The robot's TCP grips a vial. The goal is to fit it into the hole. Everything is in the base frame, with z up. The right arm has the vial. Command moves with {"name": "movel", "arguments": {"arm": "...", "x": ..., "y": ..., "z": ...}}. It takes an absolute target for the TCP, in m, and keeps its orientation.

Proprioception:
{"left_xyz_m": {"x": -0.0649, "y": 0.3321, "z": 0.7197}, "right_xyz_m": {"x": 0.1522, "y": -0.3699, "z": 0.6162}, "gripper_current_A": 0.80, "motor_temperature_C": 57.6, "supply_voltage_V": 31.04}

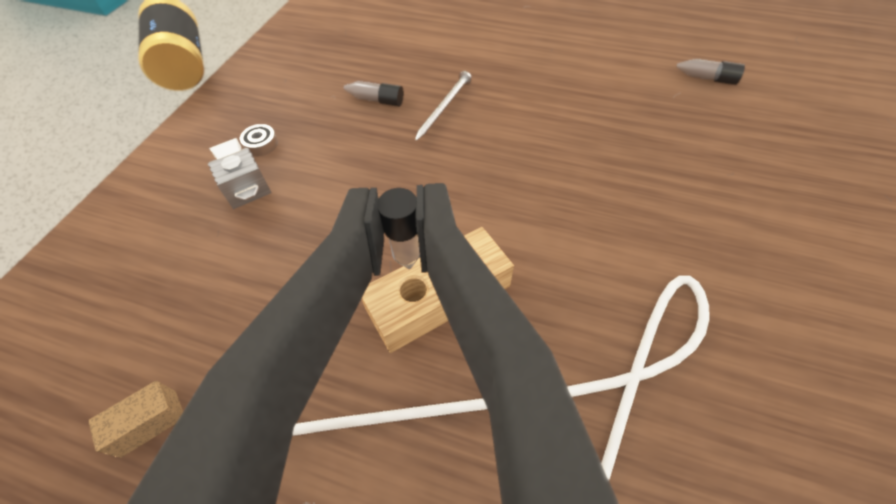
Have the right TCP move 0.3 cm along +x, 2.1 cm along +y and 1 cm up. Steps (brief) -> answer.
Now at {"x": 0.1522, "y": -0.3699, "z": 0.6162}
Move by {"x": 0.0030, "y": 0.0210, "z": 0.0100}
x: 0.1522 + 0.0030 = 0.1552
y: -0.3699 + 0.0210 = -0.3489
z: 0.6162 + 0.0100 = 0.6262
Final answer: {"name": "movel", "arguments": {"arm": "right", "x": 0.1552, "y": -0.3489, "z": 0.6262}}

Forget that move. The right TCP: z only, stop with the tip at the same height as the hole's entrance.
{"name": "movel", "arguments": {"arm": "right", "x": 0.1522, "y": -0.3699, "z": 0.5972}}

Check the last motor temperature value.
57.6 C
